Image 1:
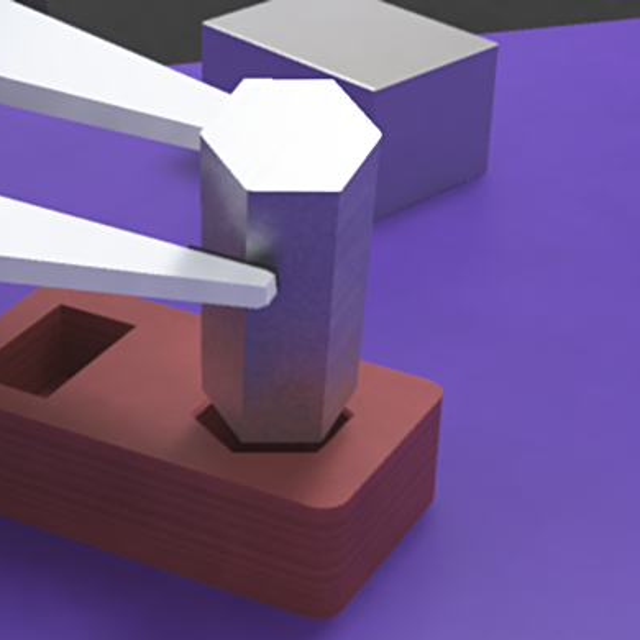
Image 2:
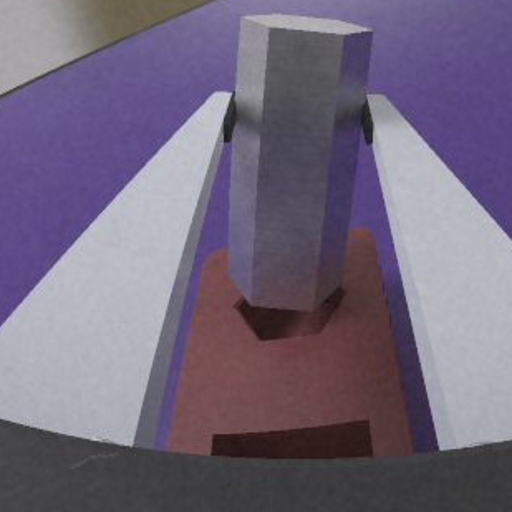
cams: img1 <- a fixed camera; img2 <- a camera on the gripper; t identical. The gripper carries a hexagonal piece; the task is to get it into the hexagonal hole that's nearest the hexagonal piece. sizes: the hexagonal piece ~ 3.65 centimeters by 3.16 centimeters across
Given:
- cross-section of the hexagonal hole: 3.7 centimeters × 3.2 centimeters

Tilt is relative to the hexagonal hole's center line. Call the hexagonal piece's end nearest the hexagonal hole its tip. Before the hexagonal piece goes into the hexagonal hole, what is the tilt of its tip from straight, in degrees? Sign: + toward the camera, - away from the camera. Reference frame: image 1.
-20.3°
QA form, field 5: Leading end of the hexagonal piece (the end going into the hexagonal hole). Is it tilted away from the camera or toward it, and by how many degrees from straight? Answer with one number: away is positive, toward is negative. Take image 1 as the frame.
20.3°
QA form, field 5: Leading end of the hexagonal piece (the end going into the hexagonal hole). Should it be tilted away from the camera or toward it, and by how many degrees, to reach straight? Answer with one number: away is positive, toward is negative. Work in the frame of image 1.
-20.3°
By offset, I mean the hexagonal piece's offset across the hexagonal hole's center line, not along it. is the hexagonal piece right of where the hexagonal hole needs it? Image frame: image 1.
yes
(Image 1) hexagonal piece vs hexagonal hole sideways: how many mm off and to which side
1.4 mm, right
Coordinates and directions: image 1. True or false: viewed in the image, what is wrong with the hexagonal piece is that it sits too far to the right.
True
